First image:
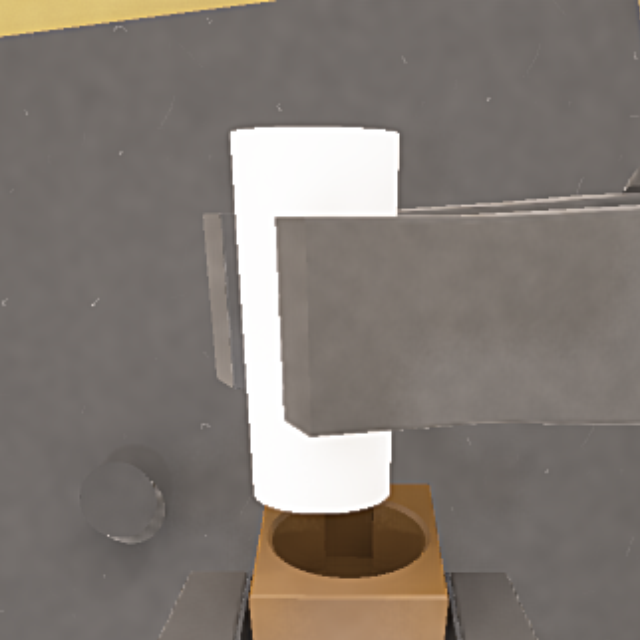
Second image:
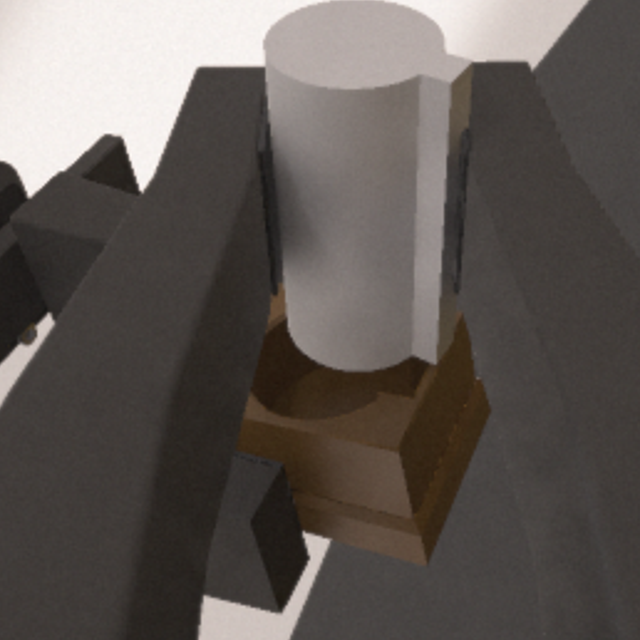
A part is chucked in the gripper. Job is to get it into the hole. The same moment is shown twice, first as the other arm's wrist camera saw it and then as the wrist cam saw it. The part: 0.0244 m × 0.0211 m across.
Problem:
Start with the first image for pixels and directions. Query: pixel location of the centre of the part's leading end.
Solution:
x=322, y=490

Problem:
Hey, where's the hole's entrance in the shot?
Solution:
x=348, y=533

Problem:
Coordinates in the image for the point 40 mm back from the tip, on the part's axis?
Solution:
x=316, y=183

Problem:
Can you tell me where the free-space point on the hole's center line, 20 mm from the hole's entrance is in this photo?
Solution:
x=349, y=405

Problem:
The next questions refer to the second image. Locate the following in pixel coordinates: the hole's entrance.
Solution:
x=325, y=355

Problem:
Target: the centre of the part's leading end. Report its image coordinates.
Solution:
x=359, y=316

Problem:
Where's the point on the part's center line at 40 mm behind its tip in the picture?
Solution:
x=354, y=79

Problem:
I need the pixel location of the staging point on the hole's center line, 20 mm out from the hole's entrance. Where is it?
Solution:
x=297, y=249

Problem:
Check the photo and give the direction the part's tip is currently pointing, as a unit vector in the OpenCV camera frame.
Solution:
[0.02, 0.76, 0.65]

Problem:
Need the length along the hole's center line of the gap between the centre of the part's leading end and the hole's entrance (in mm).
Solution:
4.8 mm

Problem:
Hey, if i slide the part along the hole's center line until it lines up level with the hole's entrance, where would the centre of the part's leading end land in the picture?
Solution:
x=365, y=340

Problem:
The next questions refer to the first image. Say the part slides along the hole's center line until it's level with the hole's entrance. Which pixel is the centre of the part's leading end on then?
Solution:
x=322, y=518

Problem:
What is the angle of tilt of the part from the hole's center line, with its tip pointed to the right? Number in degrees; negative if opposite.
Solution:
0.0

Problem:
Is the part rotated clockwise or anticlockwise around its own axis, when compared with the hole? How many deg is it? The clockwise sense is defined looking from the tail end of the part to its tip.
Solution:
Clockwise, 7.7°

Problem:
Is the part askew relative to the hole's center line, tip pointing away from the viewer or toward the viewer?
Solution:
Toward

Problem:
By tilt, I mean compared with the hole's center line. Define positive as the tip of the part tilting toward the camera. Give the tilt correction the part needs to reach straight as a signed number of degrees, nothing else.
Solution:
-9.4

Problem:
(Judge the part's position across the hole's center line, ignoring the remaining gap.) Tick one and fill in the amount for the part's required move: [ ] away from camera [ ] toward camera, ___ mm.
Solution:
Toward camera, 4.8 mm
